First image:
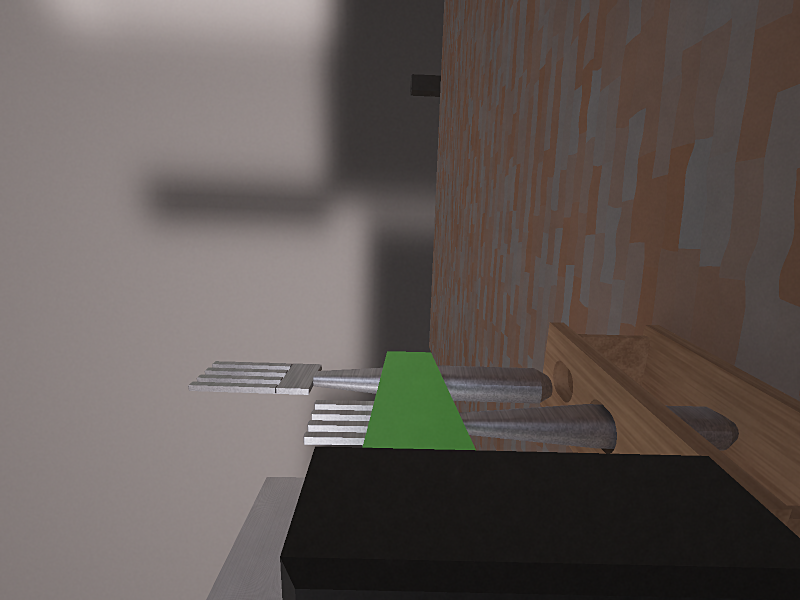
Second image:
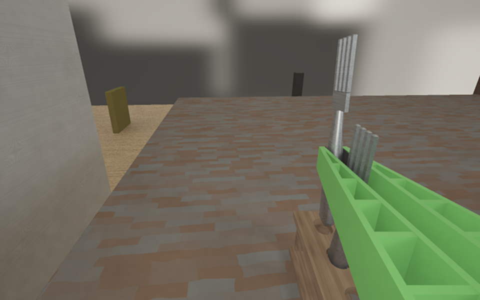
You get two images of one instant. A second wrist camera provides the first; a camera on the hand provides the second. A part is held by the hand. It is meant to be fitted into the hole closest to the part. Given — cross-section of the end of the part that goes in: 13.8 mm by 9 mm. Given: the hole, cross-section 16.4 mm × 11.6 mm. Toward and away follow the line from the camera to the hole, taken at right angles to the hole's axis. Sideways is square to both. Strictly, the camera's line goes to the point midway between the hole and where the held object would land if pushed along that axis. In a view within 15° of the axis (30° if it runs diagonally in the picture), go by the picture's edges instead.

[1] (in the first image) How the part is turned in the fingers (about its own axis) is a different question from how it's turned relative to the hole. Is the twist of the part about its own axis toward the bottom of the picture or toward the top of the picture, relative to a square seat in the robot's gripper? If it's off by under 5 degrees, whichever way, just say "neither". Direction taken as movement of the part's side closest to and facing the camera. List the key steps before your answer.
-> Across its leading end, its midline runs from [547, 393] to [549, 378]
Square in the fingers, that would run from [547, 393] to [549, 378]
So it's rolled about 0°
So: neither
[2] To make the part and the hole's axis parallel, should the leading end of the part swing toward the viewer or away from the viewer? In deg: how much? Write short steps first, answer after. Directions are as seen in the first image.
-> If it were straight, the part would be seen about 69° from end-on
It's seen about 74° from end-on
Its rear end leans 74 - 69 = 5° away from the viewer, so its leading end points toward the viewer
So: Away, 5 degrees
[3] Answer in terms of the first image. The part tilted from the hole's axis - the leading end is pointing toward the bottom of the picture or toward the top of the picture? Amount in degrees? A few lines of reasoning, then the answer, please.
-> Leading end at [548, 385]
50 mm back along its center line: [392, 381]
If it were straight, that would be at [392, 382]
The difference has a component of 1.5 px toward the top of the picture
At about 3.17 px/mm, that's 1.5 / 3.17 = 0.5 mm
Its rear end leans asin(0.5 / 50) = 1° that way, so its leading end points toward the bottom of the picture
So: Down, 1 degree
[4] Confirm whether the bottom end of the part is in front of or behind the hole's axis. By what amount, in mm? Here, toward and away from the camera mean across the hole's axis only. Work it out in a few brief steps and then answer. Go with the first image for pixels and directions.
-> The first image: leading end at [548, 385], hole at [562, 381]
The second image: leading end at [326, 223], hole at [322, 226]
Let g be the gap along the axis, d the offset away from the first image's camera, and s the offset downward in the first image
s ≈ 1.6 mm
In the first image it looks 4.3 mm out along the axis: 0.92 g + 0.38 d = 4.3
In the second image it looks 1.9 mm across the axis (right is positive): -0.77 d - 0.64 s = 1.9
Solving: g = 6.2 mm, d = -3.8 mm
So: In front, 3.8 mm
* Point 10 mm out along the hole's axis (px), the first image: [532, 380]
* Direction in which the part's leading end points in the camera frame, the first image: [1.00, 0.02, -0.04]
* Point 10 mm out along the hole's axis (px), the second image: [325, 214]
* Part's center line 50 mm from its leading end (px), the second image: [334, 152]
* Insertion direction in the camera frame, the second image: [-0.01, 0.93, 0.38]
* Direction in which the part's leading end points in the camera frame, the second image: [0.02, 0.95, 0.30]
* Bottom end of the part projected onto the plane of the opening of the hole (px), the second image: [325, 230]
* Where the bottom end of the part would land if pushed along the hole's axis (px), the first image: [567, 386]
